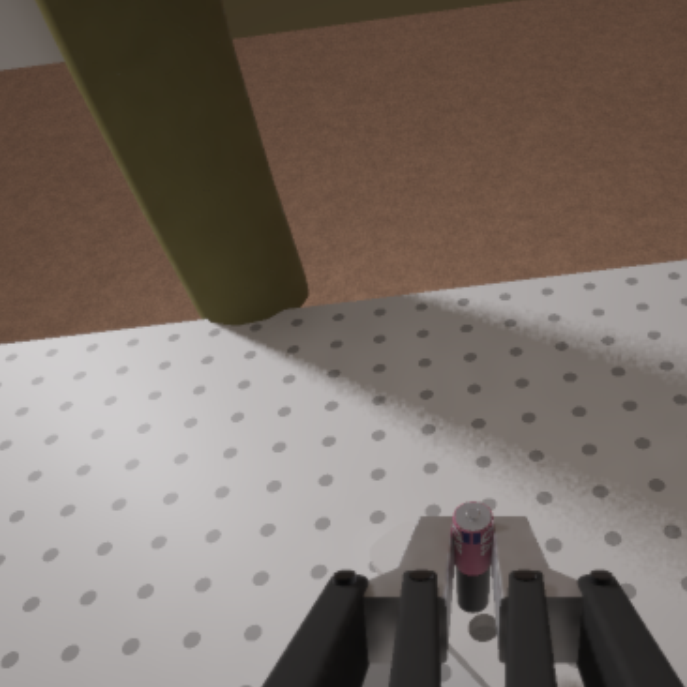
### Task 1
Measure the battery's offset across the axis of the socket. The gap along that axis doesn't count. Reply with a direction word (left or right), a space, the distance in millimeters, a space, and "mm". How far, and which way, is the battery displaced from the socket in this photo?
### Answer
left 1.9 mm
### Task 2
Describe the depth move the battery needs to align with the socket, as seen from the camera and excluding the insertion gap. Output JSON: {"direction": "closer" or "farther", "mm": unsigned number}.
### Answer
{"direction": "closer", "mm": 1.3}
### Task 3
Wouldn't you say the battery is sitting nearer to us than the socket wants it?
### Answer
No
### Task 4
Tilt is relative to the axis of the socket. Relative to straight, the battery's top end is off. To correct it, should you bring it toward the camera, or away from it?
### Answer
toward
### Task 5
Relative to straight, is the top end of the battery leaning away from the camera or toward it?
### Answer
It leans 2 degrees away from the camera.
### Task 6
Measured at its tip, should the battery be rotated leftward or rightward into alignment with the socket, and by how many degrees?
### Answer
Rightward, 5°
